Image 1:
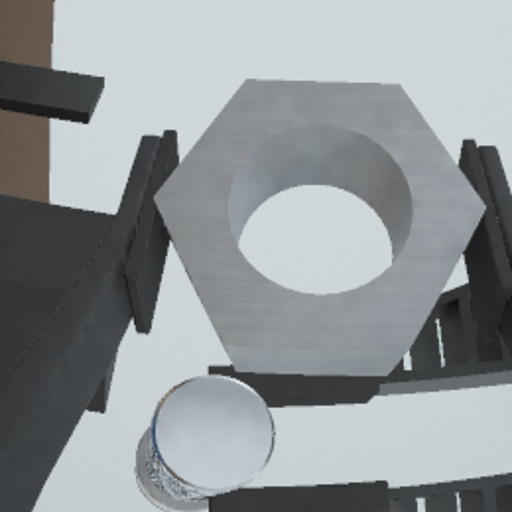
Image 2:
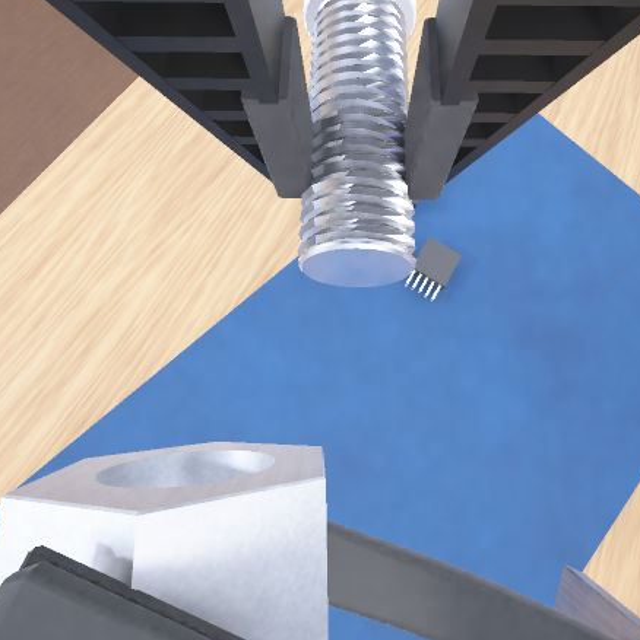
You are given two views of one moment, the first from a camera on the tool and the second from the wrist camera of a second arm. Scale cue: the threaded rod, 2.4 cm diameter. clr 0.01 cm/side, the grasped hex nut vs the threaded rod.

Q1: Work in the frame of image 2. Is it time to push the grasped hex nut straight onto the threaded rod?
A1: Not yet. Swing the grasped hex nut's rear end 4 degrees left and 11 degrees to the near side, pivoting on its leading end. Shift the grasped hex nut 25 mm right and 9 mm to the far side. Then guide it straight on.
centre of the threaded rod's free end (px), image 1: (214, 432)
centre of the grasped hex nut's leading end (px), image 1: (315, 254)
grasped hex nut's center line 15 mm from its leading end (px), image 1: (319, 220)
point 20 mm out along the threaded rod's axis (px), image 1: (226, 417)
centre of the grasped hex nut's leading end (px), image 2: (189, 466)
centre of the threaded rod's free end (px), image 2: (356, 269)
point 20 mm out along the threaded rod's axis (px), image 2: (355, 375)
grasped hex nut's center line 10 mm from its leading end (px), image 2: (185, 546)
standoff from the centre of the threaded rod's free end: 35 mm
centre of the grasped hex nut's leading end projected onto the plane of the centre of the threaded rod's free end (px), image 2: (222, 243)
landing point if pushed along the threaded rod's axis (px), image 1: (275, 316)
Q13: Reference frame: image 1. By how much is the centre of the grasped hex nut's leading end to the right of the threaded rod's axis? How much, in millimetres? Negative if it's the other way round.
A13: 11
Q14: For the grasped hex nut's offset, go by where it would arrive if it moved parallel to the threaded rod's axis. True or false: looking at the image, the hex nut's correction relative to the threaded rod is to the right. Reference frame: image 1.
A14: False
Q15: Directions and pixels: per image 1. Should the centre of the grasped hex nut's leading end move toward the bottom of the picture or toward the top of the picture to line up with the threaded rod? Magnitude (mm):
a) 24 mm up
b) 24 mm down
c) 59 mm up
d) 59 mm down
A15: b
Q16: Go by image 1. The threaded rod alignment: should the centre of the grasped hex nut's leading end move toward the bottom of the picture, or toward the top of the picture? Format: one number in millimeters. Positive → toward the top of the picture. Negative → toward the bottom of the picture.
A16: -24
